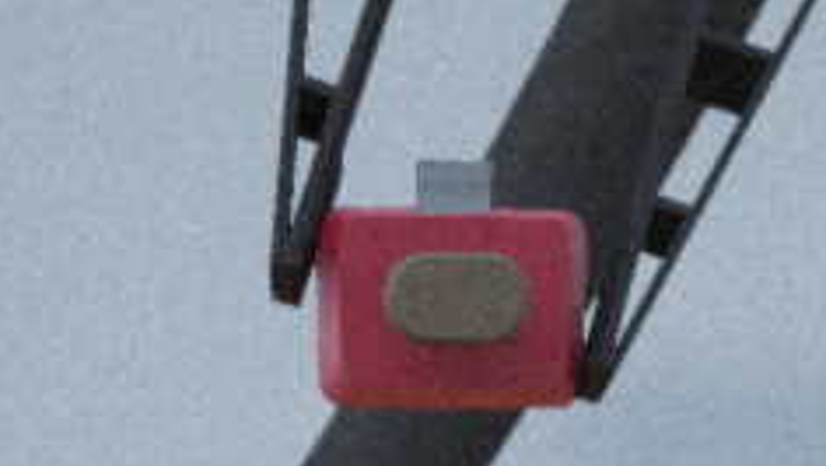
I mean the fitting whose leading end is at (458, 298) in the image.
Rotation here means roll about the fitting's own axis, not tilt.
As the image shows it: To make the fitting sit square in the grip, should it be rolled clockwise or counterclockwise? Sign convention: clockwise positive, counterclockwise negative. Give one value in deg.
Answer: 17
